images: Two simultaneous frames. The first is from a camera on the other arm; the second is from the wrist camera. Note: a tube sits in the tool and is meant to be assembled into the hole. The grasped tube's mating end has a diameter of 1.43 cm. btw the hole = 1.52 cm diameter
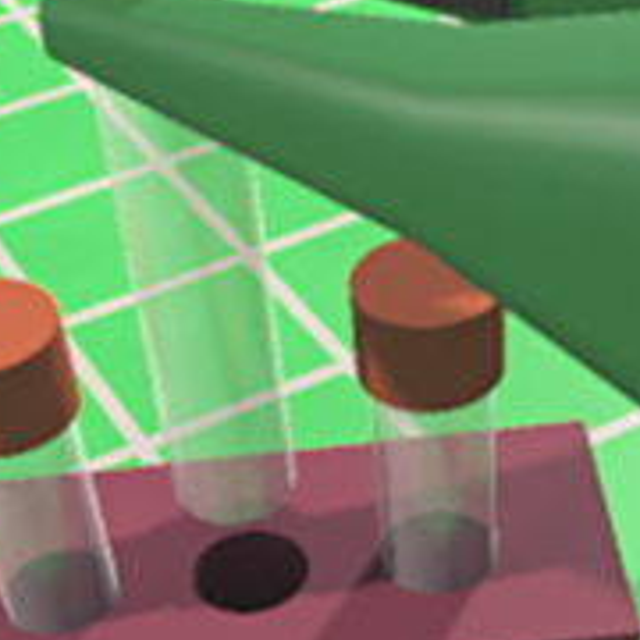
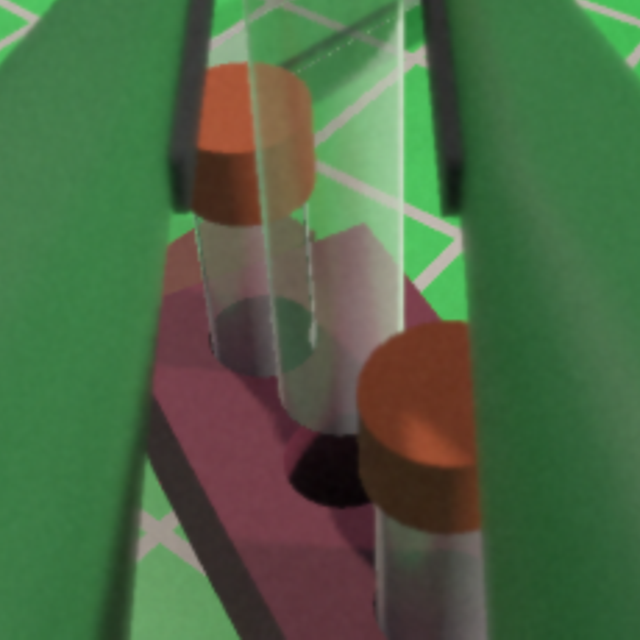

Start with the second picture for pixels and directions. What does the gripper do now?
It's lined up and straight, so push it straight in.
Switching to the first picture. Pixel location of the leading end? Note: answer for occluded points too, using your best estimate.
(236, 488)
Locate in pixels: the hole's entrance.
(250, 571)
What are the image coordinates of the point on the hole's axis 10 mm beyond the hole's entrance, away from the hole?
(240, 513)
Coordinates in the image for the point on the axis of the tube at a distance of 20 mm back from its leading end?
(213, 352)
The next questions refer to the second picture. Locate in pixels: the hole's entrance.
(343, 459)
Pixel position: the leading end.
(340, 391)
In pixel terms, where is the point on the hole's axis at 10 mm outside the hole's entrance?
(341, 412)
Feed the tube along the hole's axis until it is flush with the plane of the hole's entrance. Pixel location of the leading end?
(344, 459)
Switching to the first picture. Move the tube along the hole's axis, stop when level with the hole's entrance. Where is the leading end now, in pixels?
(250, 571)
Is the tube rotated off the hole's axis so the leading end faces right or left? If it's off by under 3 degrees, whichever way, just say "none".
none
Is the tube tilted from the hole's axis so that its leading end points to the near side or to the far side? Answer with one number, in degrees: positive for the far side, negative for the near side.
0
